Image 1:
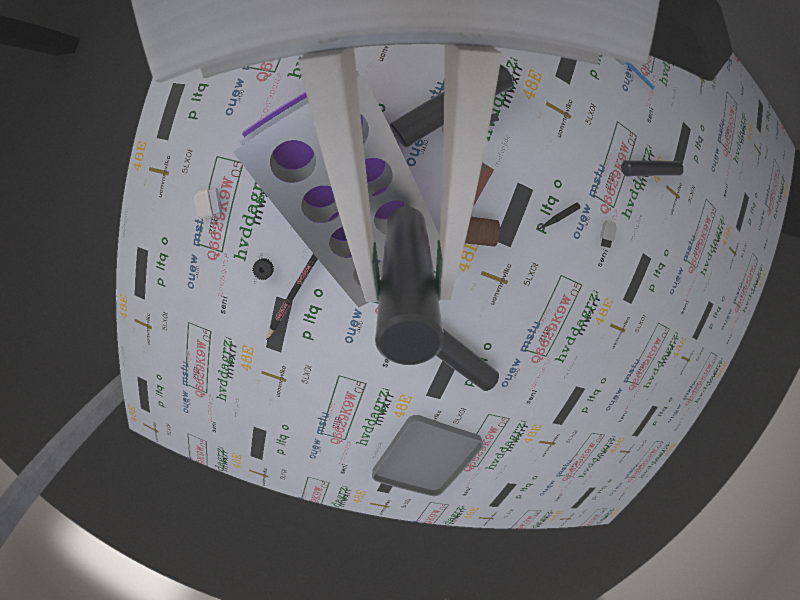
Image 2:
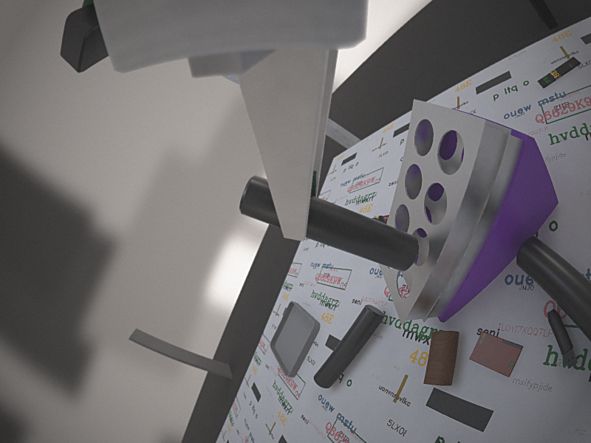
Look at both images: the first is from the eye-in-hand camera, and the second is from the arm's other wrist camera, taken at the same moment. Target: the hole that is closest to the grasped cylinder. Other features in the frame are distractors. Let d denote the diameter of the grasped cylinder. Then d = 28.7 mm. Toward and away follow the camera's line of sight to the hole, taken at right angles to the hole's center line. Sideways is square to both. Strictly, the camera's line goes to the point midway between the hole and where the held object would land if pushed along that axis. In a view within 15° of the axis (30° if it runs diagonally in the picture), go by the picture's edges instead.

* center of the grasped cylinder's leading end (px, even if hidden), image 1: [406, 223]
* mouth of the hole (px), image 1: [393, 218]
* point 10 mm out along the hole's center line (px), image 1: [396, 225]
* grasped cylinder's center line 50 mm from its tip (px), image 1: [407, 255]
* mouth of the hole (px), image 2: [418, 247]
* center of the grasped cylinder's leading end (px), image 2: [409, 254]
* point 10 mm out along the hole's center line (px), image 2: [408, 247]
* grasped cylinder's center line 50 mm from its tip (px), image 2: [351, 232]
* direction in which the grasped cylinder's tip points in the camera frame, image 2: [0.94, 0.34, 0.05]
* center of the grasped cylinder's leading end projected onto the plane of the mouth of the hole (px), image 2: [421, 253]
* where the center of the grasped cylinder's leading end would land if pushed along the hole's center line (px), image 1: [402, 216]

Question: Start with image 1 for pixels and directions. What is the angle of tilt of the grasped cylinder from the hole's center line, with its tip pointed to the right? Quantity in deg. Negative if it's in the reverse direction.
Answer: 9

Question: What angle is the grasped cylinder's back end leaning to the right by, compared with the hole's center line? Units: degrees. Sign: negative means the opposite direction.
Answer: -9

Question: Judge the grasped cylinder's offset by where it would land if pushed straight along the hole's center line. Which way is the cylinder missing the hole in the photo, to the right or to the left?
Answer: It's missing it to the right.

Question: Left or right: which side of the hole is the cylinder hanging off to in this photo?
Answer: right

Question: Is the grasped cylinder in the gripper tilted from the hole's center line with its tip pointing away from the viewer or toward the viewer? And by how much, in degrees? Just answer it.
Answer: away, 15 degrees
